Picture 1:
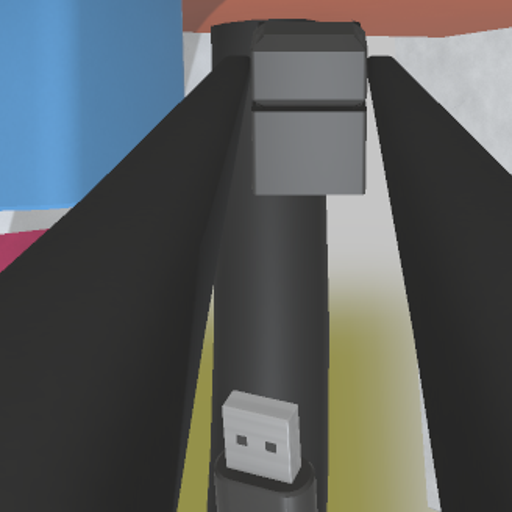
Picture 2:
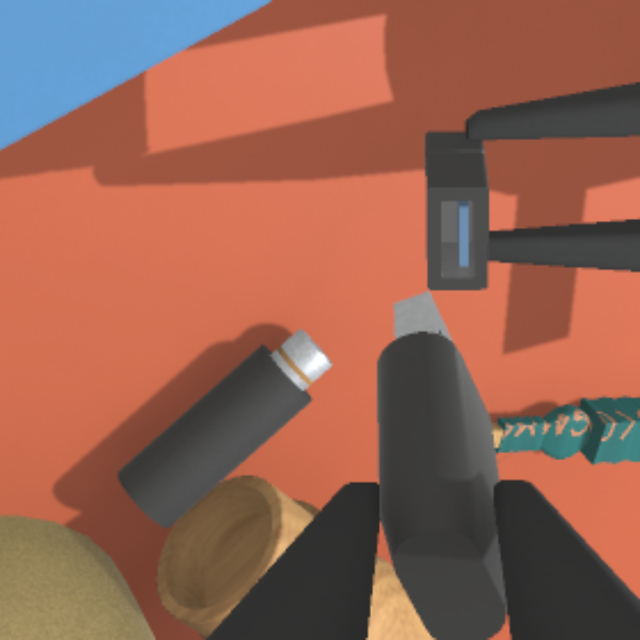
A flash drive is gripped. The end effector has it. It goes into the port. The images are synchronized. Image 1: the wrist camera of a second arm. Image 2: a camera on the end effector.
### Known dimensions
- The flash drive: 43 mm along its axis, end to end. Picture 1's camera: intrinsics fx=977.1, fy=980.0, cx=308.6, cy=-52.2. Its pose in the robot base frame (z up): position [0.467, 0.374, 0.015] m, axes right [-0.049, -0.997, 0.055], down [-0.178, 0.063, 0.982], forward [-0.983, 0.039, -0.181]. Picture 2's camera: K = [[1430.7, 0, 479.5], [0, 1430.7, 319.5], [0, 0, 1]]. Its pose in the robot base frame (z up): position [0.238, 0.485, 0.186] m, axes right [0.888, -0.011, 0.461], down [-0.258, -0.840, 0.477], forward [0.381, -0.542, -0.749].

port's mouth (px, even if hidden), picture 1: (309,179)
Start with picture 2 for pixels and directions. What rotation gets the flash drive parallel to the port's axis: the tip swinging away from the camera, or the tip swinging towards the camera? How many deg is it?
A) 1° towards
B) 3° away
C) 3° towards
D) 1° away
B
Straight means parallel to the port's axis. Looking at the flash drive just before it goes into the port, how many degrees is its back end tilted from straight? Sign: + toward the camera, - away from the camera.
-3°
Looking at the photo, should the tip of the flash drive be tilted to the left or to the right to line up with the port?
To the right.
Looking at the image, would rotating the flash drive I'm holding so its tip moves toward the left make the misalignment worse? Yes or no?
Yes
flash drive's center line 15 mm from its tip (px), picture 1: (264,482)
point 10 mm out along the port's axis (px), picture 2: (459,270)
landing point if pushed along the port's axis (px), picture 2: (427,188)
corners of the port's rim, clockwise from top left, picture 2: (440,200), (474,200), (474,277), (441,277)
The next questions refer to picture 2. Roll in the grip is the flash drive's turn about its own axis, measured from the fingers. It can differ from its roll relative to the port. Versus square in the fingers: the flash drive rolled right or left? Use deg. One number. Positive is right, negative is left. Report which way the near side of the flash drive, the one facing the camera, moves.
-21
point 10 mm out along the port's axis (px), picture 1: (309,239)
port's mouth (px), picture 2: (457,239)
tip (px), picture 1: (259,404)
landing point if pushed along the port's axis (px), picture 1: (256,166)
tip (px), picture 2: (430,337)
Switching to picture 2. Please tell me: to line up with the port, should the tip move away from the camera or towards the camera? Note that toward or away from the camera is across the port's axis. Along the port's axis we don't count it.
away
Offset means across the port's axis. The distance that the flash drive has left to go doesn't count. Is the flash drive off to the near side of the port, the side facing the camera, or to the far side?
near
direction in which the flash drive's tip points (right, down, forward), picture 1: [-0.05, -0.97, -0.22]
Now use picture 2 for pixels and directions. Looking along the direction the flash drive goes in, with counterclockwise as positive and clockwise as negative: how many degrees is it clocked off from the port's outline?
21°
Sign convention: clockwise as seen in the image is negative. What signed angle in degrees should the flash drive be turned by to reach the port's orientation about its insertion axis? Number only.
-21
